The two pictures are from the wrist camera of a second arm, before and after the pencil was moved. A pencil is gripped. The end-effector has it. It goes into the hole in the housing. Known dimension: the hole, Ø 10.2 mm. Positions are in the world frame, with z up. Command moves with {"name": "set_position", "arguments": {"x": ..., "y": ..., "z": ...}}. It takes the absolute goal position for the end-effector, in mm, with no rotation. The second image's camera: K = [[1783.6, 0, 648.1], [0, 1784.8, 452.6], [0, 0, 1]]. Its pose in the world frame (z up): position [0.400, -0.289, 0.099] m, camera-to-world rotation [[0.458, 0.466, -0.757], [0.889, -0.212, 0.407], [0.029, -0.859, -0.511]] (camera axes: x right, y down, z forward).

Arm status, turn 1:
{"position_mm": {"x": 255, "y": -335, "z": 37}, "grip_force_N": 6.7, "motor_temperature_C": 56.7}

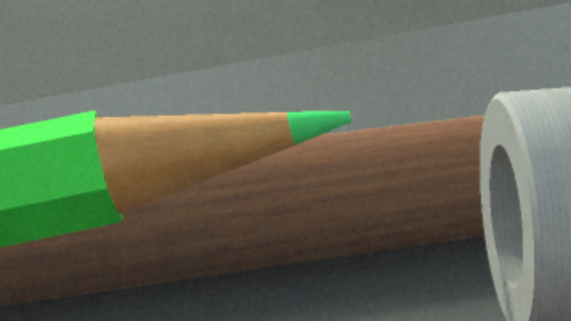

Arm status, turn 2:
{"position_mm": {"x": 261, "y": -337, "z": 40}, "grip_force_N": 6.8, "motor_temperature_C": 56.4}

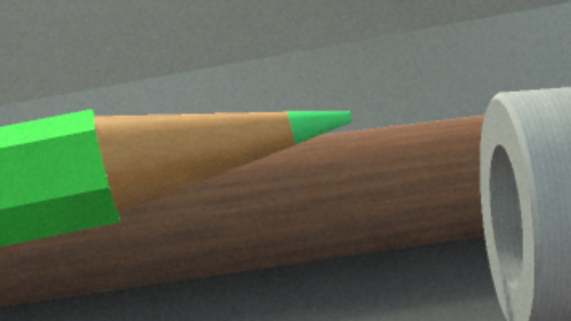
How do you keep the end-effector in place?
{"name": "set_position", "arguments": {"x": 261, "y": -337, "z": 40}}
